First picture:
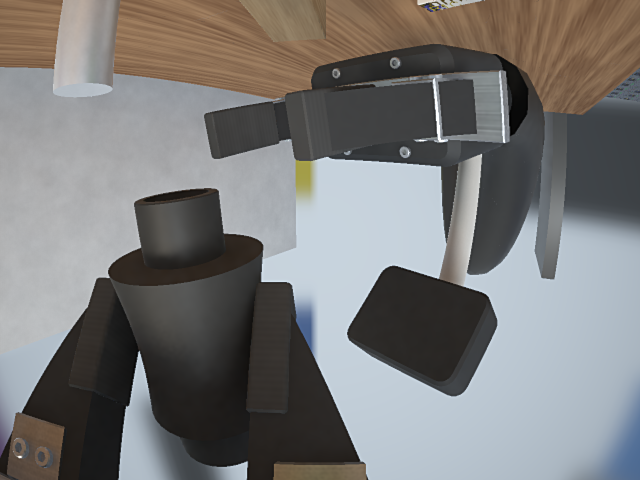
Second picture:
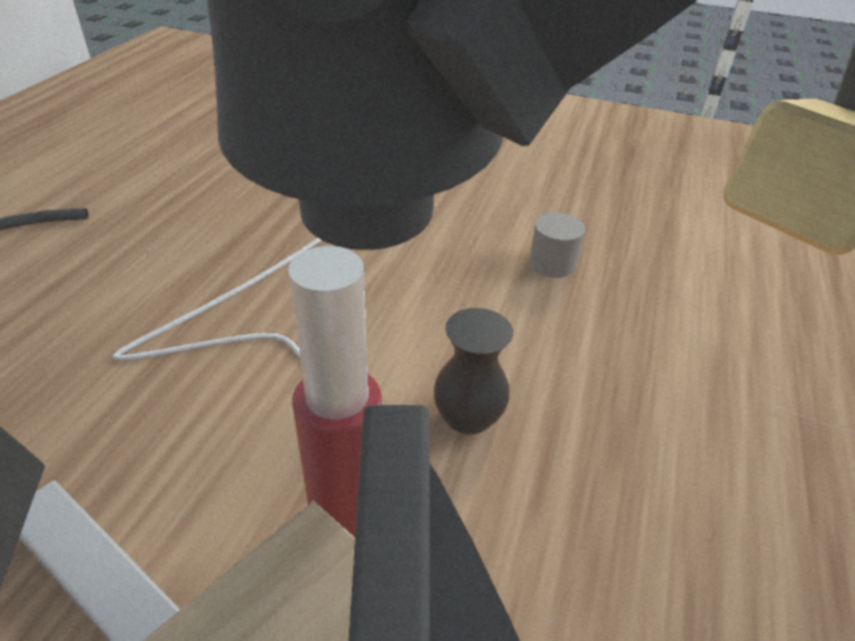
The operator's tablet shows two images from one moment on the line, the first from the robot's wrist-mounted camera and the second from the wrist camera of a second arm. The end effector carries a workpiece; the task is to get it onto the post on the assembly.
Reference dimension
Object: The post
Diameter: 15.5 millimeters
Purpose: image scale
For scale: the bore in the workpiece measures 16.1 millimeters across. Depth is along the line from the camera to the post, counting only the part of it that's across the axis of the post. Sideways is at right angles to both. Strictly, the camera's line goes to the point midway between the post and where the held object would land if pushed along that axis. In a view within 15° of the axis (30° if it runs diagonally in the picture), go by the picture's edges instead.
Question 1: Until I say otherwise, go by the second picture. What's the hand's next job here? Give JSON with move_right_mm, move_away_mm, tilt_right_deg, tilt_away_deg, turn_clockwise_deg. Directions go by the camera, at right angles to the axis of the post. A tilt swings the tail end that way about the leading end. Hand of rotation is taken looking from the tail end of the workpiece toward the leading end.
{"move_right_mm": -7.9, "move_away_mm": 22.6, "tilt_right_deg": 1, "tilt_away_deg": 5, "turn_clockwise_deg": 0}
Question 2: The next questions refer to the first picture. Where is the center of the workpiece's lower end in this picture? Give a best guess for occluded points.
(176, 195)
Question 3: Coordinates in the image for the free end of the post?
(82, 90)
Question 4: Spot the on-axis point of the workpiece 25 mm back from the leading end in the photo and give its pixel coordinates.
(191, 293)
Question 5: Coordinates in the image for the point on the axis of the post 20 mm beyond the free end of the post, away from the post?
(82, 171)
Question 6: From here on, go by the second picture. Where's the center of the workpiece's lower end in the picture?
(367, 209)
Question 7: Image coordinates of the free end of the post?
(326, 267)
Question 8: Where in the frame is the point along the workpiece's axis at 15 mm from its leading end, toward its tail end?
(362, 120)
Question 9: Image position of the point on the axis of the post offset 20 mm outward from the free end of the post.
(319, 181)
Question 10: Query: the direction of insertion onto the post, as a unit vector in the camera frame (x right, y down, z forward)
[-0.04, 0.74, 0.67]
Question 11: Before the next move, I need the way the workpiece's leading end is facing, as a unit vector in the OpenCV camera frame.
[-0.03, 0.68, 0.73]
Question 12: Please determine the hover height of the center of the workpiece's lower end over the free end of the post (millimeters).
27.4
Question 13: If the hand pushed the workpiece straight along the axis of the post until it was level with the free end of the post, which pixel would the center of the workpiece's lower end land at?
(370, 338)
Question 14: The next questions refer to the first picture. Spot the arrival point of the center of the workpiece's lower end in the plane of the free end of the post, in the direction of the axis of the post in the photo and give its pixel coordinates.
(175, 80)
